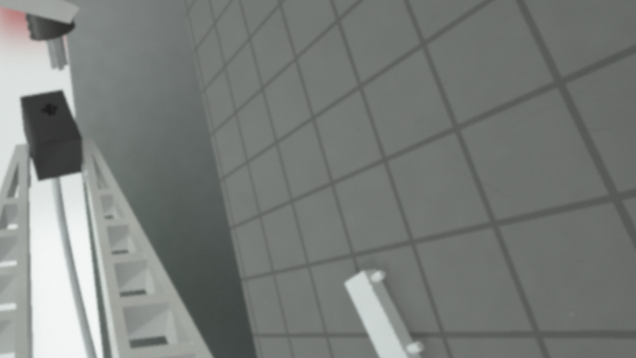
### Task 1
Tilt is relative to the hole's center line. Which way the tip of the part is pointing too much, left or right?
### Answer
It points too much to the right.
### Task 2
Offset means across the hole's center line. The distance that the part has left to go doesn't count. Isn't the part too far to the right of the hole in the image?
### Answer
Yes
